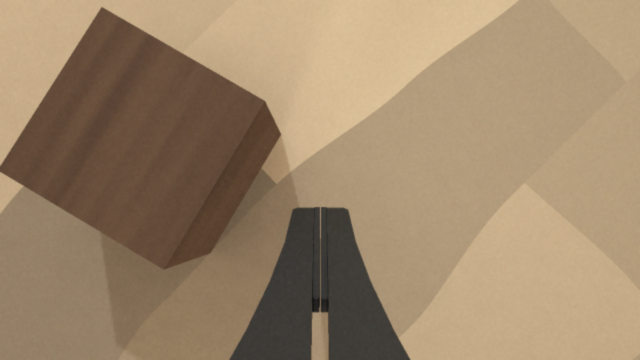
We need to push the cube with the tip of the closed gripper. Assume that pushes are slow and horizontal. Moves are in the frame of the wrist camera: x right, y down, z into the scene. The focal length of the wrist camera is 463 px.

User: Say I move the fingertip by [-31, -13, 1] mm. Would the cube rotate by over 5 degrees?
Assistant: No.

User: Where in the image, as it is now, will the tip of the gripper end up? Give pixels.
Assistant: [215, 169]

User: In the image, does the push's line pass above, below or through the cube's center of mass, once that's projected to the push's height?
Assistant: Through it

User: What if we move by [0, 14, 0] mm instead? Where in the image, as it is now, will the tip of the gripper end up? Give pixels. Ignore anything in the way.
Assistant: [320, 259]

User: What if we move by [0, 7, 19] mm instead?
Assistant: [320, 229]
